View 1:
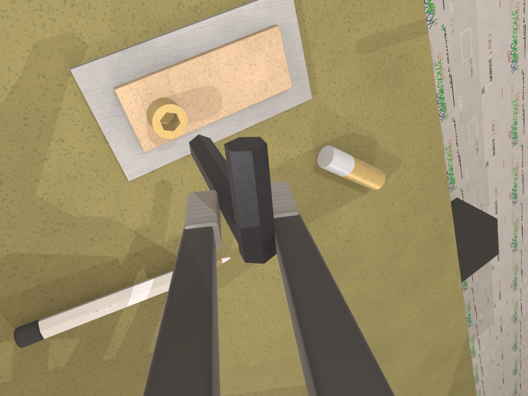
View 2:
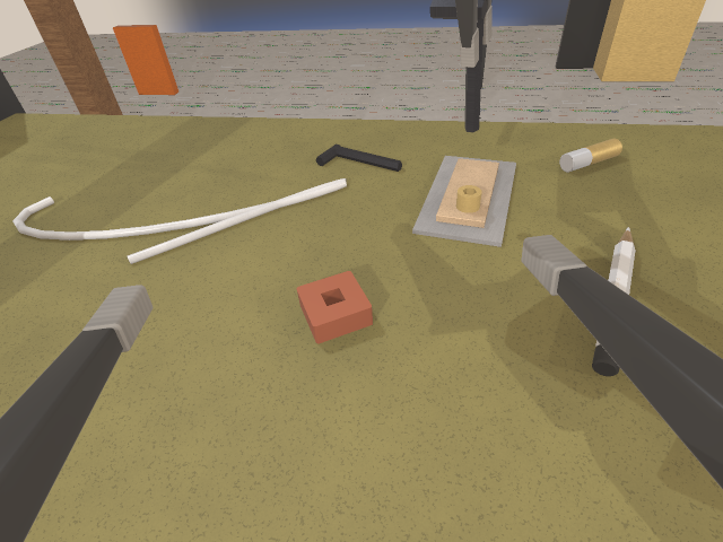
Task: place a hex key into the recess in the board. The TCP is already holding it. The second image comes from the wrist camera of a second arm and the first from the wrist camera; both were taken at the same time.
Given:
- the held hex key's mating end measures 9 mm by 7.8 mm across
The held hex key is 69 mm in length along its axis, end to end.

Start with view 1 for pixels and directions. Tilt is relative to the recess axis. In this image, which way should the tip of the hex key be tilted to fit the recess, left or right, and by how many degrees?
Left, 7 degrees
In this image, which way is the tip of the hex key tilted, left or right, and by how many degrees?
Right, 7 degrees
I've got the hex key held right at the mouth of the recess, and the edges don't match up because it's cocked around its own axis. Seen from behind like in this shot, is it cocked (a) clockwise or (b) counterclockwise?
a
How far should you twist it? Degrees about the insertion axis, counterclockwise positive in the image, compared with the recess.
+11
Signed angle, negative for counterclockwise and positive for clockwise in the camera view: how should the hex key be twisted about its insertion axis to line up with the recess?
-11°
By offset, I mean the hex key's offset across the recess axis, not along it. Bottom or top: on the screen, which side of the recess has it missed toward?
top
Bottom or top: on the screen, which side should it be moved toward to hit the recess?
bottom
